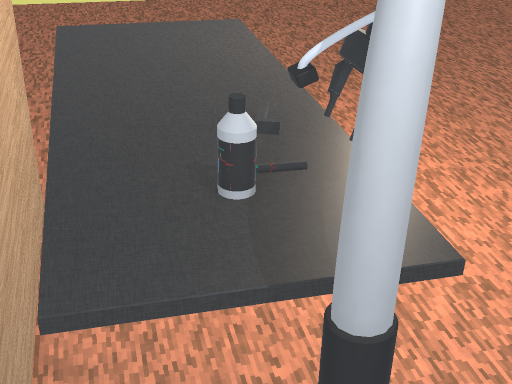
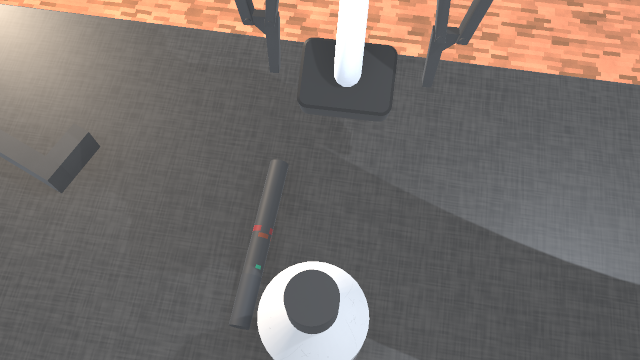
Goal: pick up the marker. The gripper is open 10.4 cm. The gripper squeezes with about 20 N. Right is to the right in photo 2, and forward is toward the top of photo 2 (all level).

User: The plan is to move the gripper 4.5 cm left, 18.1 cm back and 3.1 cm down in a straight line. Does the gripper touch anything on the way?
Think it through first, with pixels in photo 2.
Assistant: Path of the gripper's tip: [350, 76] to [284, 337]
Height above the table: 9.9 cm to 6.9 cm
After 8.4 cm, the body of the gripper hits the bottle at [314, 269].
Answer: Yes
